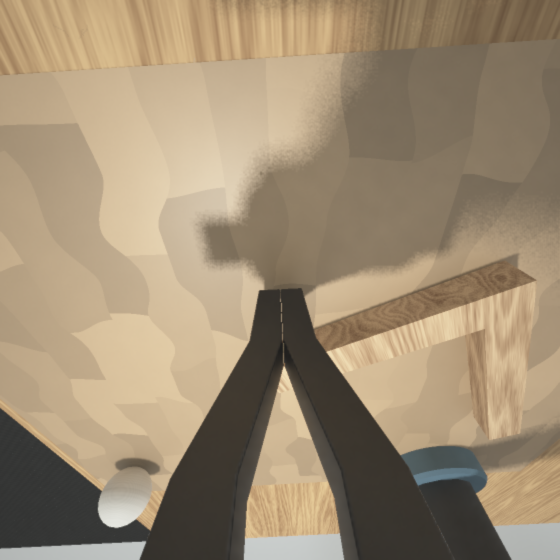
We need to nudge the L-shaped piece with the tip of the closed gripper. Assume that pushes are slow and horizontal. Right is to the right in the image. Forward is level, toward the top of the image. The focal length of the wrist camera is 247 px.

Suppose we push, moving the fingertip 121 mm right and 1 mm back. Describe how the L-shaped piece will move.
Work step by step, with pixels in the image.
The push goes from (281, 302) to (534, 299).
In the image, it goes mostly right.
The center of mass is at (443, 358).
The push's line passes above the center of mass.
Pushing right, above the center of mass, turns it clockwise.
Answer: It slides, and turns clockwise by about 10° (seen from above).

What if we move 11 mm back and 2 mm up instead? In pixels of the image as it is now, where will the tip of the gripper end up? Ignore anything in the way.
(281, 323)

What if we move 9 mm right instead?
(300, 302)

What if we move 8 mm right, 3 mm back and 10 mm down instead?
(296, 295)

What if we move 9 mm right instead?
(300, 302)
